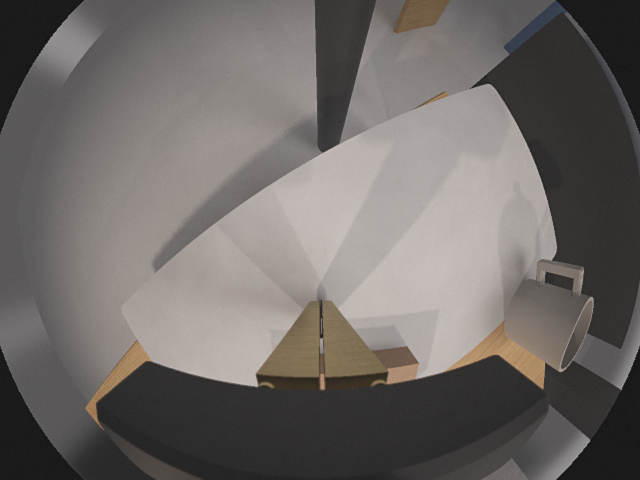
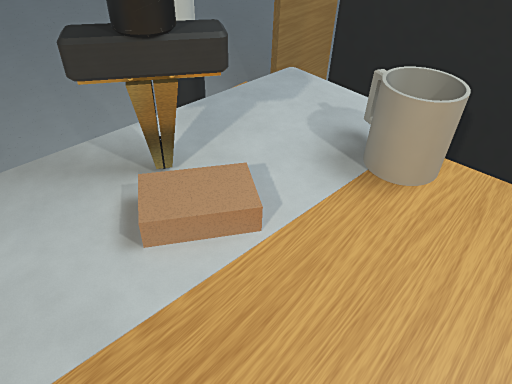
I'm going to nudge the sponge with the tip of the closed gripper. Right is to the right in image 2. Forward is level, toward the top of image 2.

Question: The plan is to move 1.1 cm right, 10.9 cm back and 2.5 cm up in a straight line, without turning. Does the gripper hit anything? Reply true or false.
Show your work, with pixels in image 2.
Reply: Path of the gripper's tip: (164, 164) to (150, 219)
Height above the table: 0.5 cm to 3.0 cm
After 3.6 cm, a finger hits the sponge at (159, 171).
Answer: true
